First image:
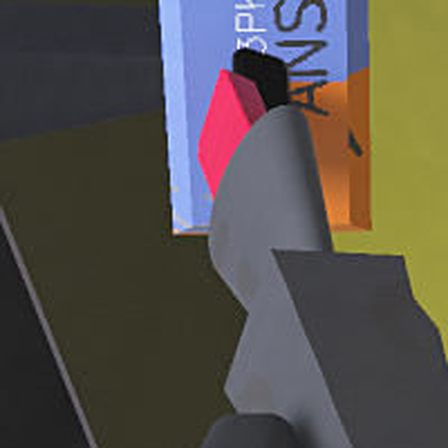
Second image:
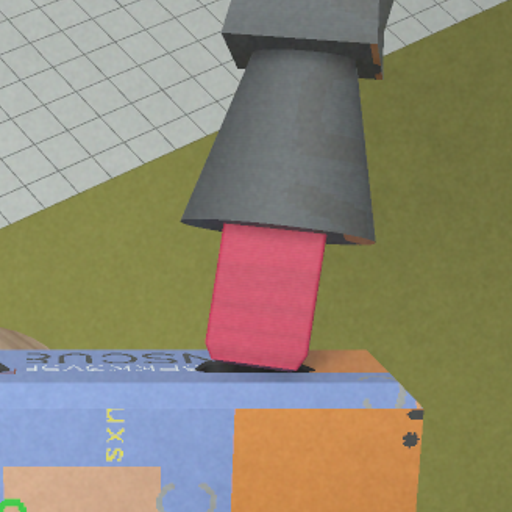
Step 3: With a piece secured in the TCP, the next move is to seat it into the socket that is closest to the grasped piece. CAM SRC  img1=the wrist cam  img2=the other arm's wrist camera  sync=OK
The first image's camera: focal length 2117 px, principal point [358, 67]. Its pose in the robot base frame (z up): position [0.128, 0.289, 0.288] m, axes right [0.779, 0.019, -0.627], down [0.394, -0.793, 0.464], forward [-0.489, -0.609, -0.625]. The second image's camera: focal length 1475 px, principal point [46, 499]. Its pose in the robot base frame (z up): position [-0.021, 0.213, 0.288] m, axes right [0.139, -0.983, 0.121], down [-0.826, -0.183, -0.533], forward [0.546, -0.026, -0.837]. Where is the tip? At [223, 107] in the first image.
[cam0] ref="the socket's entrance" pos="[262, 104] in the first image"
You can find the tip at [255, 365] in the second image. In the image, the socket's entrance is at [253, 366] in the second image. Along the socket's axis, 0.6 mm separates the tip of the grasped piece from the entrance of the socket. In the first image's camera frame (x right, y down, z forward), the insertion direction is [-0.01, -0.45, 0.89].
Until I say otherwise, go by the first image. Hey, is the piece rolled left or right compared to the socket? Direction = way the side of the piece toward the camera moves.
right

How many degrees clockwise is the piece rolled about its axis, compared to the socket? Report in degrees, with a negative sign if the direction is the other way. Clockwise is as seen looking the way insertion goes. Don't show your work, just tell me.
+16.7

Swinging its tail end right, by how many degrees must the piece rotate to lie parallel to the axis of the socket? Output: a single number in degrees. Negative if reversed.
-17.0

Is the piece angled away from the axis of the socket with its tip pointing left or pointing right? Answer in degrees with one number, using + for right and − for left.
-17.0

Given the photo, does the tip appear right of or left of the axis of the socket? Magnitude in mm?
3 mm left

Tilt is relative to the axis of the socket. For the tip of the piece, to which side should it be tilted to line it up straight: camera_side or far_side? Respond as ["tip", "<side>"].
["tip", "far_side"]

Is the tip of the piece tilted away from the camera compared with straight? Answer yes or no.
no
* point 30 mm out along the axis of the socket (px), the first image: [245, 349]
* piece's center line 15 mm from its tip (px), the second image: [286, 165]
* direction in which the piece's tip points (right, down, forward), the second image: [-0.15, 0.99, 0.02]
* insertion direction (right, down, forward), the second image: [0.00, 0.95, 0.30]
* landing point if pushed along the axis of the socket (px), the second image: [254, 374]
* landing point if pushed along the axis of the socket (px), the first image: [224, 102]
